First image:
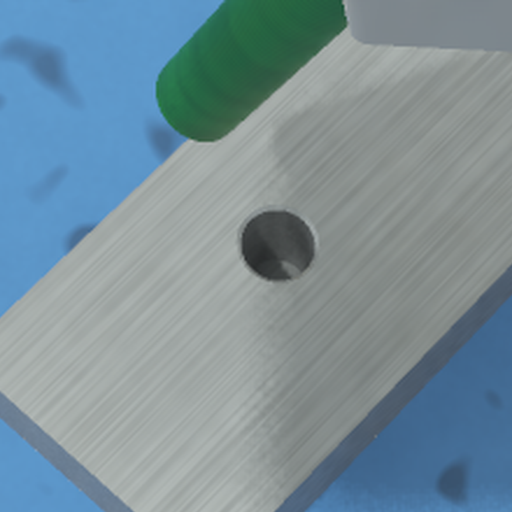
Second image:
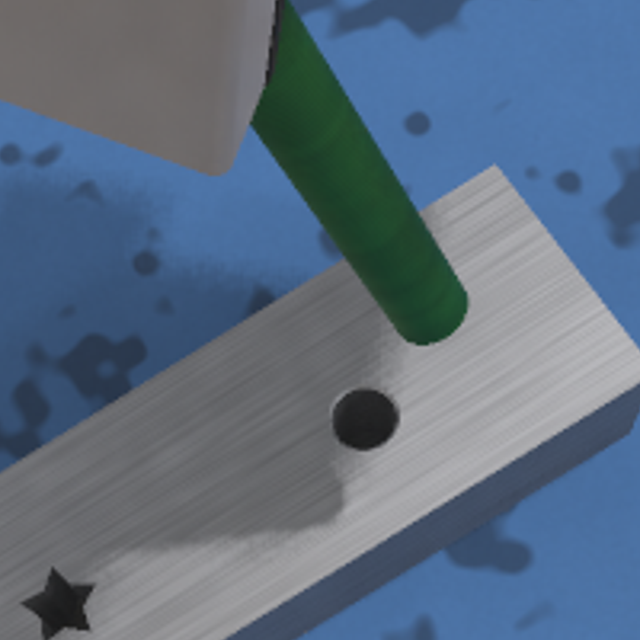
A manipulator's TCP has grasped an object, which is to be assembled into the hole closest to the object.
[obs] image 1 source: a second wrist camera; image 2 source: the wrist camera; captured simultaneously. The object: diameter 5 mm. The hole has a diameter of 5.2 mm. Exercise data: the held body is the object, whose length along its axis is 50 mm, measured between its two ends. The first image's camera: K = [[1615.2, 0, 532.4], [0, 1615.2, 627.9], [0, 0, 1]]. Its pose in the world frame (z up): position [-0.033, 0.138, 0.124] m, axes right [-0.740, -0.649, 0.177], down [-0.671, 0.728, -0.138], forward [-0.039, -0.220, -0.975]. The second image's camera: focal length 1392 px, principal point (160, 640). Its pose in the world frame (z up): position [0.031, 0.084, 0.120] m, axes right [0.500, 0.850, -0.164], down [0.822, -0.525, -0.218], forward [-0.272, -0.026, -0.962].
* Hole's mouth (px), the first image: (278, 243)
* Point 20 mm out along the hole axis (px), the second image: (357, 306)
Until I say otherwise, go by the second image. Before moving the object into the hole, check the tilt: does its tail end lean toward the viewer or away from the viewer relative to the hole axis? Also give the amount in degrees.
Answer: Away, 8.5 degrees
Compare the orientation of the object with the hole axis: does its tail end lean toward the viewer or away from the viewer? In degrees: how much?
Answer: Away, 8.5 degrees
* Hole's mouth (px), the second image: (364, 417)
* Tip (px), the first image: (197, 99)
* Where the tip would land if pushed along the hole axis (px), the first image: (205, 240)
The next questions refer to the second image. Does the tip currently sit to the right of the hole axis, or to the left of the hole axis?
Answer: Right
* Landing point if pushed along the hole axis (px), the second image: (425, 431)
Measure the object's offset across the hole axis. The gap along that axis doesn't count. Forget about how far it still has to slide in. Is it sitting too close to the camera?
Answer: Yes
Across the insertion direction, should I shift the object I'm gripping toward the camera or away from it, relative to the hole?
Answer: I should shift it away from the camera.
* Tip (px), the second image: (431, 311)
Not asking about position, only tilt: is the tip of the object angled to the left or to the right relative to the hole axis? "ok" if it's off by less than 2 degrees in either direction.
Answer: Right
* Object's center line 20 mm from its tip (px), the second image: (303, 116)
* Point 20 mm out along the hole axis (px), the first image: (286, 117)
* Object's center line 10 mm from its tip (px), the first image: (268, 29)
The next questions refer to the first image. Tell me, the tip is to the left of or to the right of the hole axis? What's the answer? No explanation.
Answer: Left
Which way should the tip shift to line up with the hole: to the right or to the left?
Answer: Right
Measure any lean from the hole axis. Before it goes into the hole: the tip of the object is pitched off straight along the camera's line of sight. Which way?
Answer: Away from the lens
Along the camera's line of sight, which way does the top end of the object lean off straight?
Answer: Toward the camera
